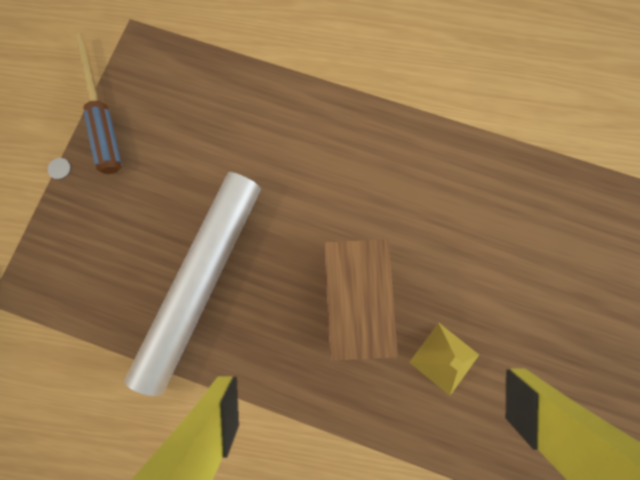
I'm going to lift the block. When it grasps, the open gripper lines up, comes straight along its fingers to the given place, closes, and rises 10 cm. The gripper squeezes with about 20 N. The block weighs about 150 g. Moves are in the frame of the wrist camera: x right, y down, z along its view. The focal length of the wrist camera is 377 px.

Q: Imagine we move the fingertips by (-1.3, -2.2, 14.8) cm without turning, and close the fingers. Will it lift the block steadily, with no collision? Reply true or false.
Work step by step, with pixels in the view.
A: Open fingertips: (262, 290) and (394, 287)
Their height above the table: 4.8 cm
Way in: clear.
The fingers overlap it by 1.8 cm from their tips.
Width at the pads: 4.7 cm
Once gripped, the pads press on it head-on.
Weight: about 150 g
Center of mass: (356, 299)
The pads can hold that.
Answer: true

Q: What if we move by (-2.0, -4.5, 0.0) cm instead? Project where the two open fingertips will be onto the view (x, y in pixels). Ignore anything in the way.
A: (185, 284) and (451, 276)

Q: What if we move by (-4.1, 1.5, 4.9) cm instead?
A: (179, 389) and (378, 384)
